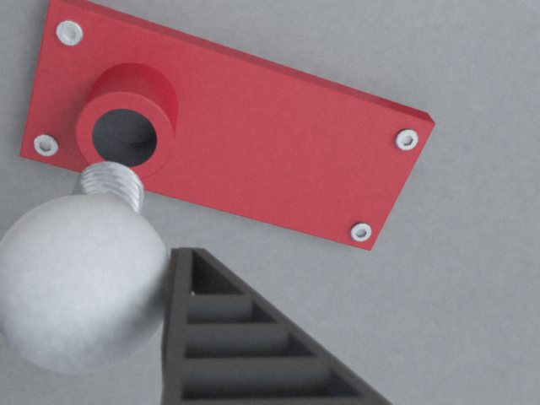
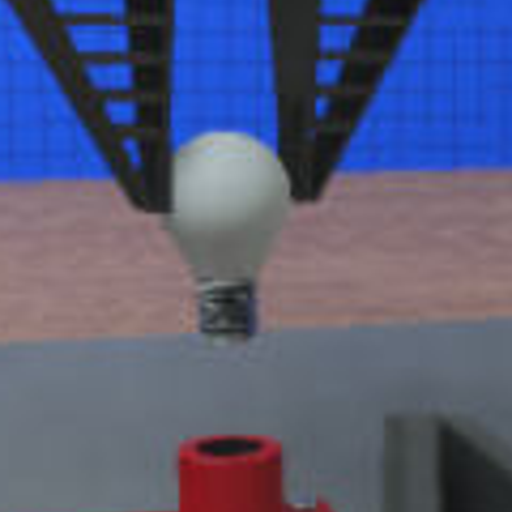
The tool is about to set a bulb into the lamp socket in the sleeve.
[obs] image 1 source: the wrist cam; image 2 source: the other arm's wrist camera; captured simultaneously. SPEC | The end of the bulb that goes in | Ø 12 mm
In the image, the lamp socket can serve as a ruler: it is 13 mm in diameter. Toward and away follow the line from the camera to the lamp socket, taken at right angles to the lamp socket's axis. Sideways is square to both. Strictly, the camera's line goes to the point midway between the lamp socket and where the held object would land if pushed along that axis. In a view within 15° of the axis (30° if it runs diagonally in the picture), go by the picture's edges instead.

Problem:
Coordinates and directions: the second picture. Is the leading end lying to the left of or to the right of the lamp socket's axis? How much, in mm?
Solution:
Left, 0.1 mm
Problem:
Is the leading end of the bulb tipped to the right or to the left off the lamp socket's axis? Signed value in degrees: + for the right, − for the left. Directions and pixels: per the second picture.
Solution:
0
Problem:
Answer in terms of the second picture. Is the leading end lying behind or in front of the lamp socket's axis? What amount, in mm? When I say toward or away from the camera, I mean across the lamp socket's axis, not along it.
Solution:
Behind, 0.2 mm
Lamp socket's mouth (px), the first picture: (124, 138)
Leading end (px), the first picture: (109, 190)
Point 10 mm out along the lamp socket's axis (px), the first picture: (118, 160)
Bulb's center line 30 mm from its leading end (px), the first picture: (79, 298)
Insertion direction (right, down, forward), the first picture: [-0.07, -0.50, 0.86]
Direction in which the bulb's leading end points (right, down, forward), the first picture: [-0.07, -0.50, 0.86]
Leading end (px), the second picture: (227, 337)
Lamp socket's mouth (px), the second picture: (230, 447)
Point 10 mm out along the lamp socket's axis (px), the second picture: (229, 396)
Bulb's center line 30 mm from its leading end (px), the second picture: (224, 179)
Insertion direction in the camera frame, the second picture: [-0.02, 0.98, 0.18]
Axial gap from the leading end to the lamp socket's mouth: 21.3 mm
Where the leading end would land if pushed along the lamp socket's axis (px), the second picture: (229, 446)
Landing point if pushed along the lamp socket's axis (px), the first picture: (124, 139)
